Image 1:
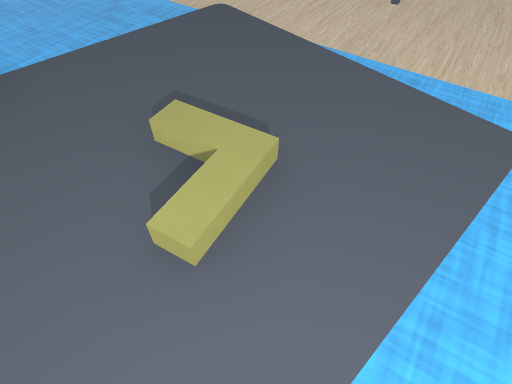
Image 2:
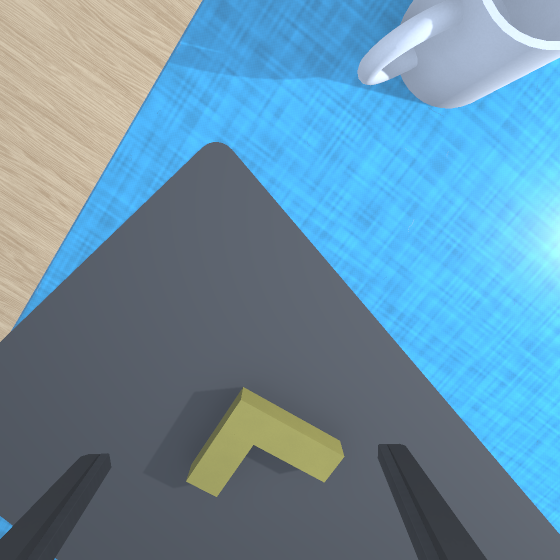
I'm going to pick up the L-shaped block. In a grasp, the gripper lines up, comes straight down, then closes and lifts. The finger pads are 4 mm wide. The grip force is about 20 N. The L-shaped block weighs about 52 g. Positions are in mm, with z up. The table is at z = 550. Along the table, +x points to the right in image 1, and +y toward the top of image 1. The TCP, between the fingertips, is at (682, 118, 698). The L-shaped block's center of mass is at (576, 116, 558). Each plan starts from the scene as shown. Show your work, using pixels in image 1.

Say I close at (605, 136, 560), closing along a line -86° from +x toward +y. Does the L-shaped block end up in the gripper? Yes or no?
Open fingertips: (256, 106) and (265, 181)
Their height above the table: 10 mm
Way in: clear.
The fingers overlap it by 7 mm from their tips.
They meet a corner or a slope.
That's too steep for friction to hold.
Answer: No

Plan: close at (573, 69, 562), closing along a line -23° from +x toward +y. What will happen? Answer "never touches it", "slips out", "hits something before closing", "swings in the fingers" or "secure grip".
Open fingertips: (134, 206) and (262, 255)
Their height above the table: 12 mm
Way in: clear.
The fingers overlap it by 4 mm from their tips.
Width at the pads: 25 mm
Once gripped, the pads press on it head-on.
Weight: about 52 g
Center of mass: (211, 164), 46 mm horizontally from the middle of where it's gripped
The pads can hold that.
Answer: secure grip

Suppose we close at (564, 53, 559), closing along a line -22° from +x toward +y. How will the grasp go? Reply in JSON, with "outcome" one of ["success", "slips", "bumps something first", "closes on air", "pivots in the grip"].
Open fingertips: (108, 238) and (241, 292)
Their height above the table: 9 mm
Way in: clear.
Between the pads: nothing. They close 4 mm to the side of it.
Answer: {"outcome": "closes on air"}

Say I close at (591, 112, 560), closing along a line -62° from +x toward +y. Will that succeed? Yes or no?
Open fingertips: (211, 132) and (265, 211)
Their height above the table: 10 mm
Way in: a finger hits the L-shaped block at (212, 122).
Answer: No
